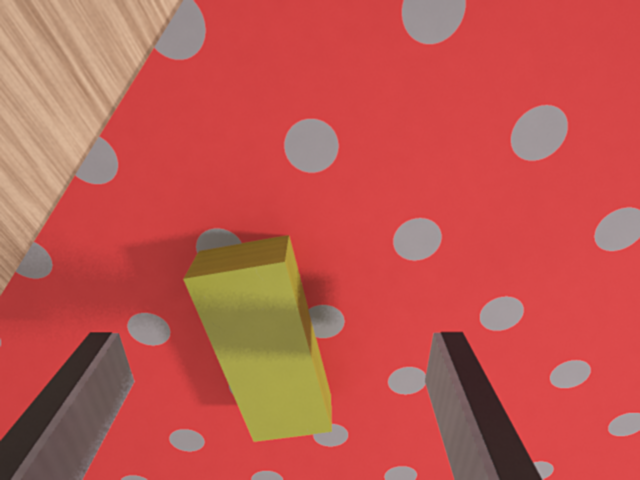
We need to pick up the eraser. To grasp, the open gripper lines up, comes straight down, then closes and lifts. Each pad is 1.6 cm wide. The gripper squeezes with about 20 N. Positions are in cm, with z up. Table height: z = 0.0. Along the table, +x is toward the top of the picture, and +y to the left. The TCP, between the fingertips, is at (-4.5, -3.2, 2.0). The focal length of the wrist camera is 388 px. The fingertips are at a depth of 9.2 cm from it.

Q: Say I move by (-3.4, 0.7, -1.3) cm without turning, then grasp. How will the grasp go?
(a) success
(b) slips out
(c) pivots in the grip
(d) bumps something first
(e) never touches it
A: a
